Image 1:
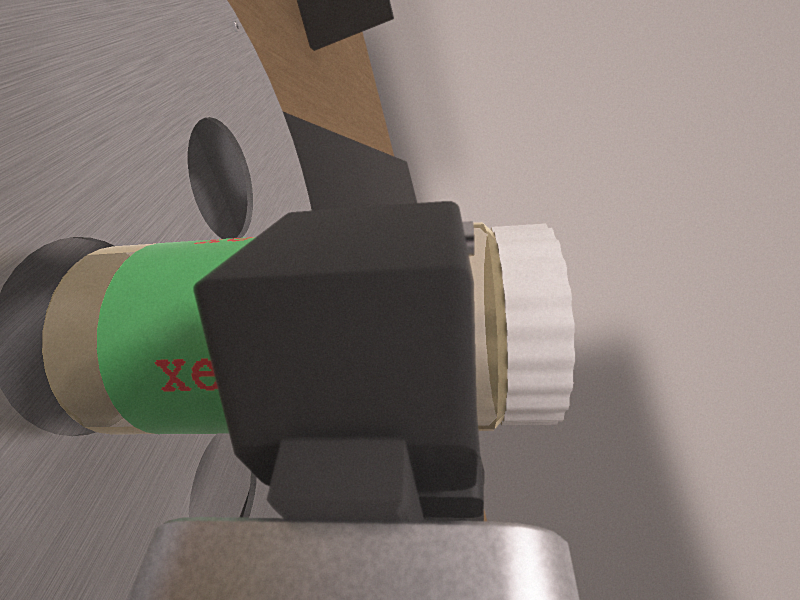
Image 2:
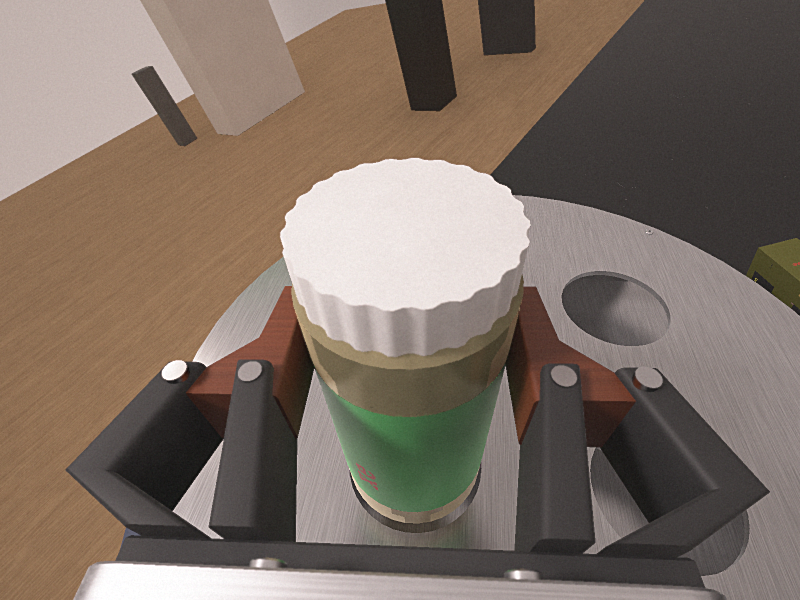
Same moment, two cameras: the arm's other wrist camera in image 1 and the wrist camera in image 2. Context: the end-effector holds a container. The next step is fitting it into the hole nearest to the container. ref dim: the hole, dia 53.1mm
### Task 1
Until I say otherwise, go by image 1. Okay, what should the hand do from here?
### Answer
It's lined up and straight, so push it straight in.
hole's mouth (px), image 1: [96, 334]
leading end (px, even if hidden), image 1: [124, 338]
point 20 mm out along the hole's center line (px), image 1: [163, 331]
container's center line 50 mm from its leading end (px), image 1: [304, 331]
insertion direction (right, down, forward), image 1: [-0.99, 0.05, 0.12]
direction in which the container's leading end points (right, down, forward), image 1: [-0.99, 0.05, 0.11]
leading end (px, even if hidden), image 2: [414, 454]
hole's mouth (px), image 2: [414, 459]
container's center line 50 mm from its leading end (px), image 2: [411, 385]
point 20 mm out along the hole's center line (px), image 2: [413, 437]
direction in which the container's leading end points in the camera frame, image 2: [0.04, 0.68, 0.73]
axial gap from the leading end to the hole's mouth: 9.5 mm
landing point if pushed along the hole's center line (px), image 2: [414, 464]
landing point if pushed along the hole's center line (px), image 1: [92, 339]
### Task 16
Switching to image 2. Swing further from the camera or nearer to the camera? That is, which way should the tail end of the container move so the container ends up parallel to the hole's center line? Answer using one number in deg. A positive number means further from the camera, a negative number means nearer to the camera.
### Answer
0
